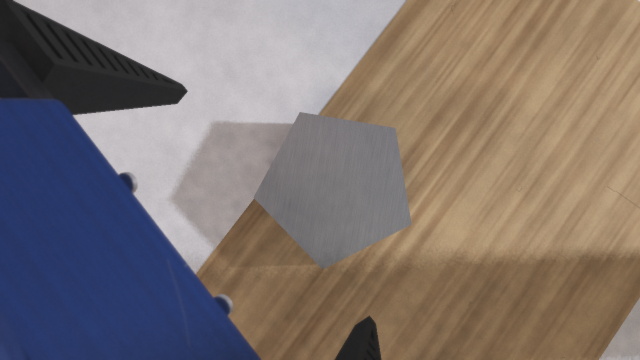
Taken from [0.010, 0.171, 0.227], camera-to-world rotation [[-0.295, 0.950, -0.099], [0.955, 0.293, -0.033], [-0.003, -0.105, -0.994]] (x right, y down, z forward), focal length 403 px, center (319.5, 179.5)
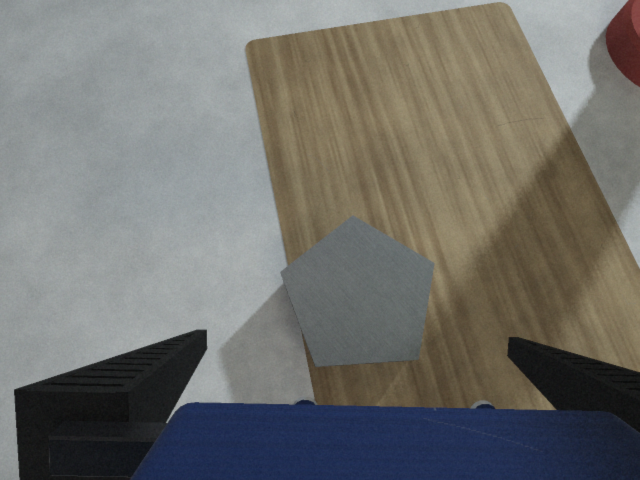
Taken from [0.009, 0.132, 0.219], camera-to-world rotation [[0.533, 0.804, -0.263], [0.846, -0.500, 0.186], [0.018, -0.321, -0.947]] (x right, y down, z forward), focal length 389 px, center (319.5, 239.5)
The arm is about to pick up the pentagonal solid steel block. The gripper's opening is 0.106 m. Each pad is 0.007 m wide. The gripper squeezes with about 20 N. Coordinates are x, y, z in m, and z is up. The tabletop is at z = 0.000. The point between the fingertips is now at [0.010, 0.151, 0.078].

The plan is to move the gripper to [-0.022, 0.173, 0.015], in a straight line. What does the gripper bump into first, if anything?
Nothing
